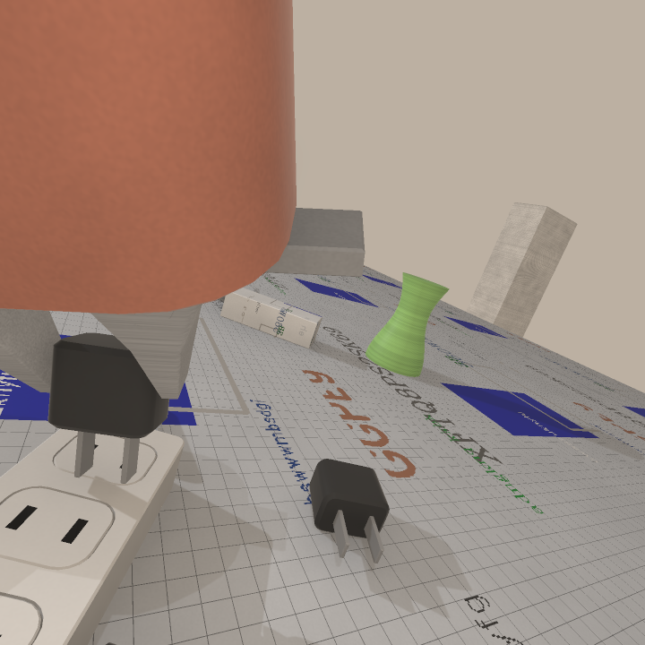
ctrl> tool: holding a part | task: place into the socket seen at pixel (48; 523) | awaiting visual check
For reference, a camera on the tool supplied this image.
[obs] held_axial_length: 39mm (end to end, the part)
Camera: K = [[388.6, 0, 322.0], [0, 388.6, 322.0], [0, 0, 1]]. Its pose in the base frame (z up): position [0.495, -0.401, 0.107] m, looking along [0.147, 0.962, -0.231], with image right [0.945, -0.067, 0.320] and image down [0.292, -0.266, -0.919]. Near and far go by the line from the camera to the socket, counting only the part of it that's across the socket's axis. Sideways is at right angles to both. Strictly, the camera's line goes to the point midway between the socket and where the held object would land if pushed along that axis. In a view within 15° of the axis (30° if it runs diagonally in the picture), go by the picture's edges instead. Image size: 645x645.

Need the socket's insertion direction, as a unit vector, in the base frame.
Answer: [0.00, 0.00, -1.00]
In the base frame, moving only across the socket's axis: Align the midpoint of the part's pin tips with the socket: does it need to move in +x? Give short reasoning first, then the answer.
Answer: Move right ≈ -10.7 mm, along [0.94, 0.33, 0.00]
Move away from the camera ≈ -13.7 mm, along [-0.33, 0.94, 0.00]
x: -10.7 × 0.94 + -13.7 × -0.33 = -5.5 mm
Answer: no
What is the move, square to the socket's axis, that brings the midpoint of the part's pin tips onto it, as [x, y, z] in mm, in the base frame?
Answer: [-5.5, -16.4, 0.0]
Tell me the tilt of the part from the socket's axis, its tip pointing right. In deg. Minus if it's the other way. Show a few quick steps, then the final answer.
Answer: Tip at (106, 475)
30 mm back along its center line: (115, 373)
If it were straight, that would be at (127, 382)
The difference has a component of 13.1 px left
At about 4.11 px/mm, that's 13.1 / 4.11 = 3.2 mm
Its top leans asin(3.2 / 30) = 6° that way, so its tip points right
Answer: 6
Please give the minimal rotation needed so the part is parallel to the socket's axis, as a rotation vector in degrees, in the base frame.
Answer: [8, 9, 0]
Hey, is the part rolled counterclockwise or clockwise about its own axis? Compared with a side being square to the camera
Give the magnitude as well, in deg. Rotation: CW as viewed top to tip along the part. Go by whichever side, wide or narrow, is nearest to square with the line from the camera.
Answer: clockwise, 26°
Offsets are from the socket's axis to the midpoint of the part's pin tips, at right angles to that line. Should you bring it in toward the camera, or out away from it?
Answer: In toward the camera
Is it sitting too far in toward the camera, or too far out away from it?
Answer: Too far out away from it
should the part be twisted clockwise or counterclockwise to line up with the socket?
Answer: counterclockwise
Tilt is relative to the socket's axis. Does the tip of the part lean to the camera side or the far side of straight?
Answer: It leans to the camera side, by 11°.
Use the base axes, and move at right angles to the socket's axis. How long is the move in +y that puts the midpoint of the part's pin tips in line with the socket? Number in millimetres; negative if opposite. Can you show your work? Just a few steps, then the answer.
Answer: Move right ≈ -10.7 mm, along [0.94, 0.33, 0.00]
Move away from the camera ≈ -13.7 mm, along [-0.33, 0.94, 0.00]
y: -10.7 × 0.33 + -13.7 × 0.94 = -16.4 mm
Answer: -16.4
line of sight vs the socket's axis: 45°
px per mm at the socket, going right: 4.9
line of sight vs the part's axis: 61°
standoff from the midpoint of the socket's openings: 2.9 mm
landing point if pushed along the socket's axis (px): (104, 484)
